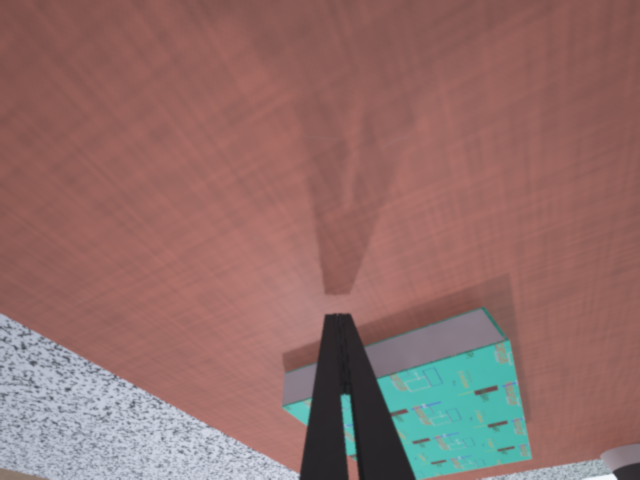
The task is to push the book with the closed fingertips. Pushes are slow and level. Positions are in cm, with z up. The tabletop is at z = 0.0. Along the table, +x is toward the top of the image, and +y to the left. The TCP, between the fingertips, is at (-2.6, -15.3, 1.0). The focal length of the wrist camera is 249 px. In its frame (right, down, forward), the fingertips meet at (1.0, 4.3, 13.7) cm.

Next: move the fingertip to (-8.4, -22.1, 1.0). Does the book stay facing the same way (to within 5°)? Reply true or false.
false

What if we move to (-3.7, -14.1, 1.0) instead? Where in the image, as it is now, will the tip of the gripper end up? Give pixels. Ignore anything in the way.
(315, 331)

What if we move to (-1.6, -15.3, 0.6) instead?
(337, 299)

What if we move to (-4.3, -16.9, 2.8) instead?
(370, 365)

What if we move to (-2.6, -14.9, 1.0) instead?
(330, 318)

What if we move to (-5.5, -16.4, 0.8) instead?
(352, 345)

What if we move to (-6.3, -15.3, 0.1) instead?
(334, 343)
